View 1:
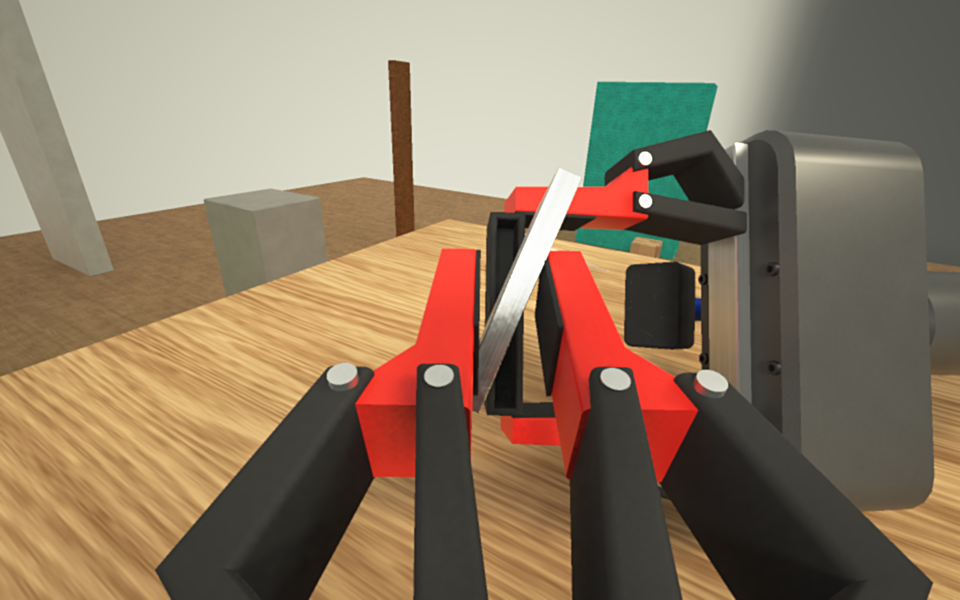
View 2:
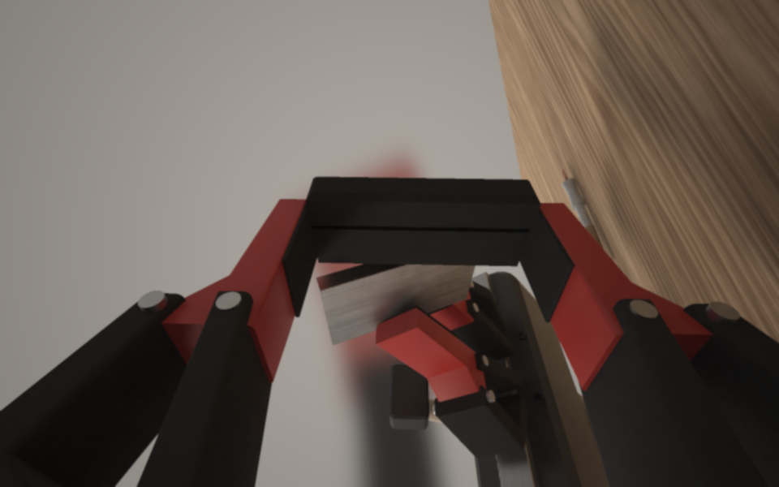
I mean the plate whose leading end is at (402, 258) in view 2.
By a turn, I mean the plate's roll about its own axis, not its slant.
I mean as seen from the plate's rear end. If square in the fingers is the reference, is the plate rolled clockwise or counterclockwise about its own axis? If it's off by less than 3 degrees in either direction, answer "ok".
clockwise

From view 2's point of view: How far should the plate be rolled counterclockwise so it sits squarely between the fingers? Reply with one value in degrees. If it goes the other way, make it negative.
-23

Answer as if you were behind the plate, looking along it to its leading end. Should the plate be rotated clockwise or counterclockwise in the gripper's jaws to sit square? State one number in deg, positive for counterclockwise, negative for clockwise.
23

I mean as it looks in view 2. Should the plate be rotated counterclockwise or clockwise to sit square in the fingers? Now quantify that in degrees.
clockwise, 23 degrees
